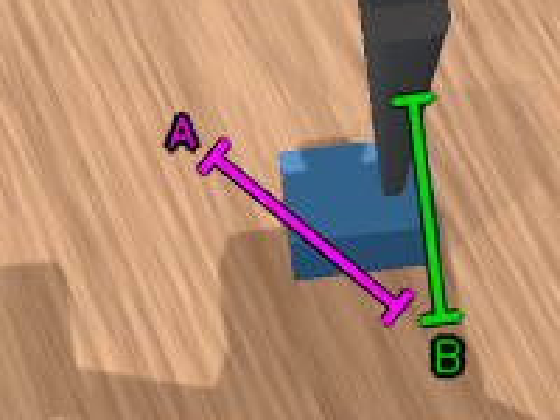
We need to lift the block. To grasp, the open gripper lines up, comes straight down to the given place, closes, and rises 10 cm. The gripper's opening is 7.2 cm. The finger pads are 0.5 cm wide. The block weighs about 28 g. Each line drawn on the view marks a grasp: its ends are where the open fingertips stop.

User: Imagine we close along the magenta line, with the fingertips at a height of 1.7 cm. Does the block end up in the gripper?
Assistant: No.
